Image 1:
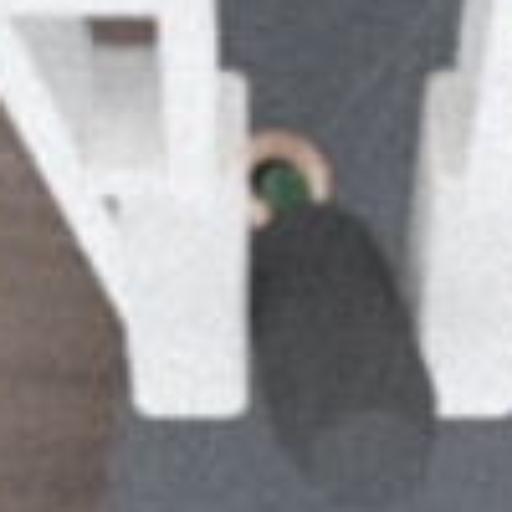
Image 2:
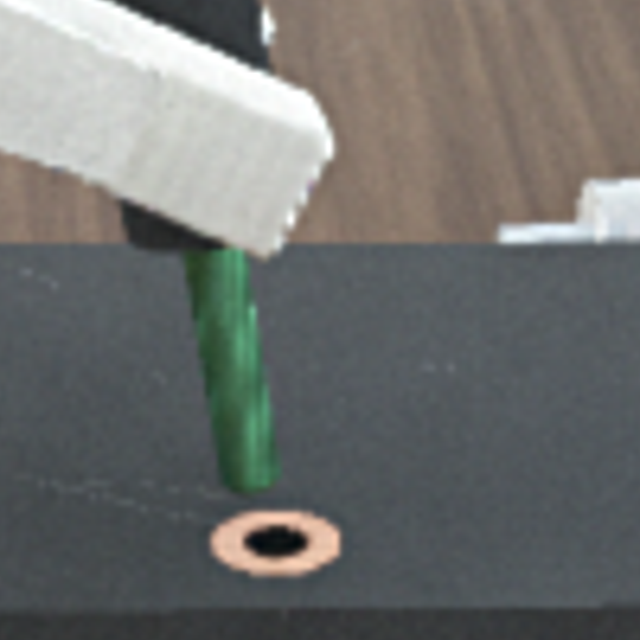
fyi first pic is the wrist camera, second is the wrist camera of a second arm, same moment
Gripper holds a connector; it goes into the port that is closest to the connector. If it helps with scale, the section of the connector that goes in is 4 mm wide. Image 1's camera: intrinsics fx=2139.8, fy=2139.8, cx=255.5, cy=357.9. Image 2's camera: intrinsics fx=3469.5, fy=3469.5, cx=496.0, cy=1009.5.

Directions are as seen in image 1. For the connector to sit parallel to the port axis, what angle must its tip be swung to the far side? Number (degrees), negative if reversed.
-7
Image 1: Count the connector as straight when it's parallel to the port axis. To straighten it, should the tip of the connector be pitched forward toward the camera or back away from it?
The tip should be pitched forward toward the camera.
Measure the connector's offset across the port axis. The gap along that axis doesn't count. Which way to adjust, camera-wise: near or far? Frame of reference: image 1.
Far.
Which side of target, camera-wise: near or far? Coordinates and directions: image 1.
Near.
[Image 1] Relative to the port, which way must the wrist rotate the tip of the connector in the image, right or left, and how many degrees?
Right, 6 degrees
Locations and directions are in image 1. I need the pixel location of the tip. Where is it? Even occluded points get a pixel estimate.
(285, 187)
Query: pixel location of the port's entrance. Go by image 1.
(273, 180)
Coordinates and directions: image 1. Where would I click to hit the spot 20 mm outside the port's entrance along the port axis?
(269, 303)
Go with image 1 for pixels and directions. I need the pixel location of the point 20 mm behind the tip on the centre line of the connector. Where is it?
(315, 283)
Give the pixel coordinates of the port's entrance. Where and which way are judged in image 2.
(276, 542)
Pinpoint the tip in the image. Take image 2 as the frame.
(252, 486)
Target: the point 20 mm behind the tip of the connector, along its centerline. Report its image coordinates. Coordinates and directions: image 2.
(203, 192)
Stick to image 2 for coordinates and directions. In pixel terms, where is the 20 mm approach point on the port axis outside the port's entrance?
(272, 262)
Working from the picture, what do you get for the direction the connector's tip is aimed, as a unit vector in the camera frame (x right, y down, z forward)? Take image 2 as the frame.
[0.12, 0.84, 0.53]
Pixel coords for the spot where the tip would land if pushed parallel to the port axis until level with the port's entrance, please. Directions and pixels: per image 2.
(253, 537)
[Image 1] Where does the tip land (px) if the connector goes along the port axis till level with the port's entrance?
(285, 165)
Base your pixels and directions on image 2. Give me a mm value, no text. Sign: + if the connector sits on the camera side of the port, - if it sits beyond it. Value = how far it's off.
-0.7
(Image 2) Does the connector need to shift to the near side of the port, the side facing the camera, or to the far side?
near
